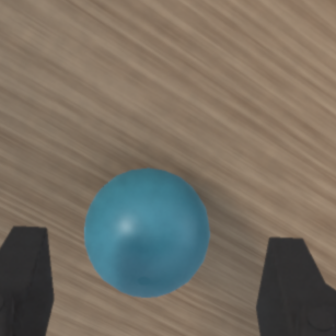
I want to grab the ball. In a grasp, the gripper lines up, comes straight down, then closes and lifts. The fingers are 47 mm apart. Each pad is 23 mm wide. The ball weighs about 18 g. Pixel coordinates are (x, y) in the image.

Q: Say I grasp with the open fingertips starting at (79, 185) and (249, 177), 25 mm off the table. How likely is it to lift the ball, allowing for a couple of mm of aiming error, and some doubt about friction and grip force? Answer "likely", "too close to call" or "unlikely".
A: unlikely
